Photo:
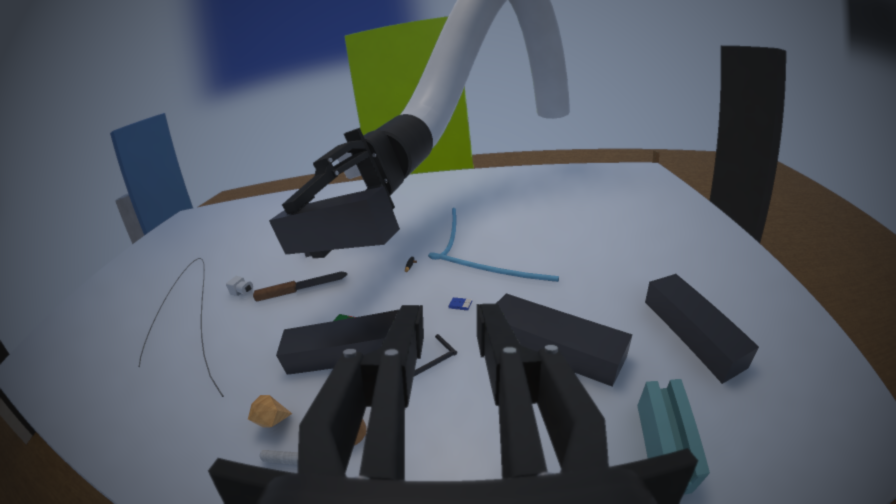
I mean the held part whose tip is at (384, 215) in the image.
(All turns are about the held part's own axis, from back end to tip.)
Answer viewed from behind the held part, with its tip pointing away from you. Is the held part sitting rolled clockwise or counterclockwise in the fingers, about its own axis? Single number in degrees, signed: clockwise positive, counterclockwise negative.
-6.1
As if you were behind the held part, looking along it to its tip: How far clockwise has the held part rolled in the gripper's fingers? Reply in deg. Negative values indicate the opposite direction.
-6.1
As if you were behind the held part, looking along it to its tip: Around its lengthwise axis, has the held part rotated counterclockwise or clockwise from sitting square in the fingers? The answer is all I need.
Counterclockwise
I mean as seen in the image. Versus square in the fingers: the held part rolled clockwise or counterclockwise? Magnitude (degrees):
Clockwise, 6.1°
